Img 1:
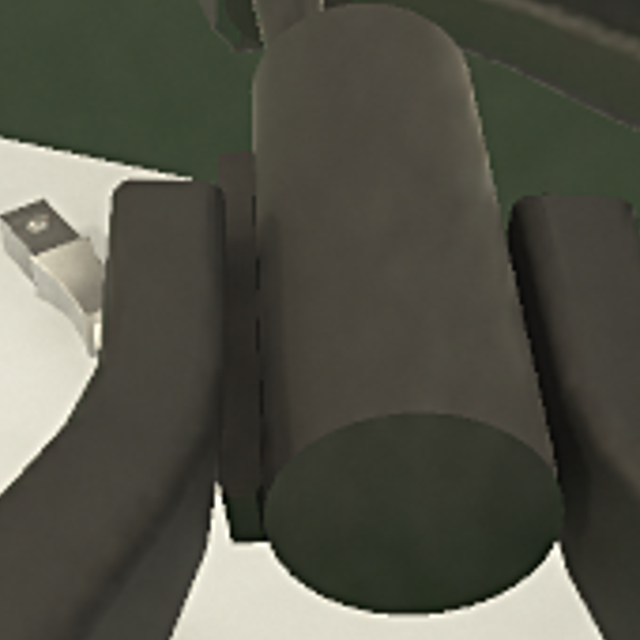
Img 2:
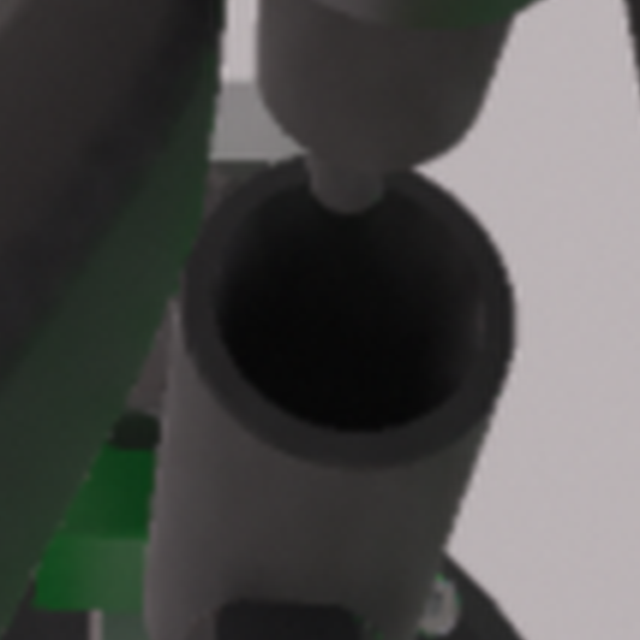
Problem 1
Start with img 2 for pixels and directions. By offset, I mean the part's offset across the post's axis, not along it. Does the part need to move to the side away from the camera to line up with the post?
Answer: Yes

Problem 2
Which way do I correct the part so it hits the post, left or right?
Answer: left
